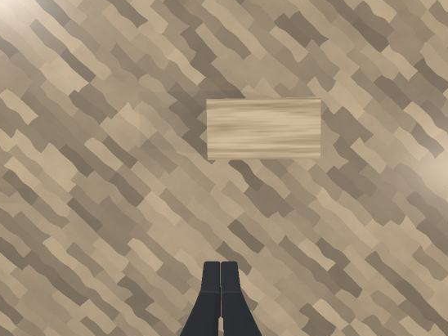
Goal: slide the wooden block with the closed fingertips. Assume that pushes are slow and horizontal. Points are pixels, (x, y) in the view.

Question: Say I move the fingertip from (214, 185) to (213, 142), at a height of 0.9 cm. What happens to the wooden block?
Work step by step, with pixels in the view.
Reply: In the view, it goes mostly up.
The center of mass is at (259, 129).
The push's line passes left of the center of mass.
Pushing up, left of the center of mass, turns it clockwise.
Answer: It slides, and turns clockwise by about 15° (seen from above).
